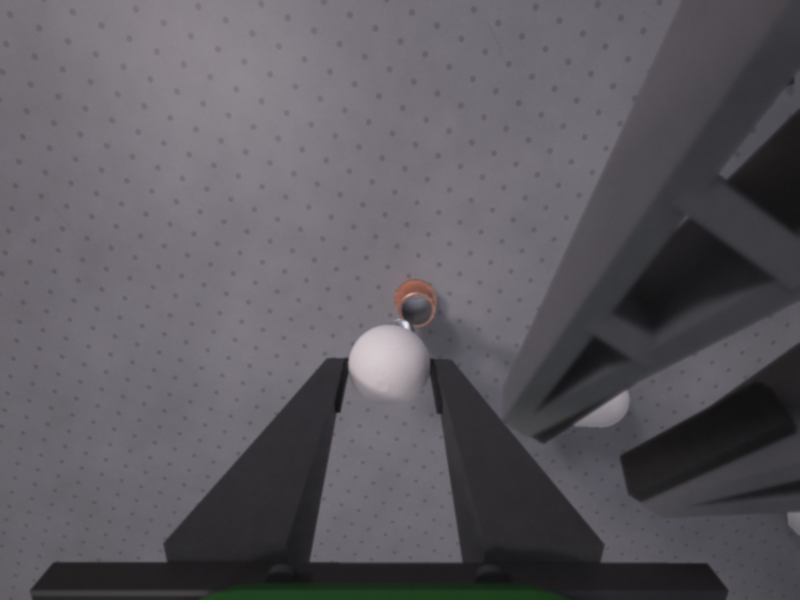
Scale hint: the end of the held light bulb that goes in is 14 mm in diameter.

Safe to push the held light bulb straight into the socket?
No. Tilt the held light bulb's rear end 9° right, pivoting on its leading end. Move the held light bulb 8.6 mm right and 3.8 mm closer to the camera. Then slide it straight in.
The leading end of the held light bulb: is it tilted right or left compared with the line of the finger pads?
right
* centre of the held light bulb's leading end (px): (400, 332)
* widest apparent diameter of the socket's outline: 31 px
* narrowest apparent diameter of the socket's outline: 29 px
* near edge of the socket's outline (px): (415, 296)
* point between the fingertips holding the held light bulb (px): (389, 362)
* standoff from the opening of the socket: 16.1 mm
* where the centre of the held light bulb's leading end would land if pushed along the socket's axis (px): (400, 319)
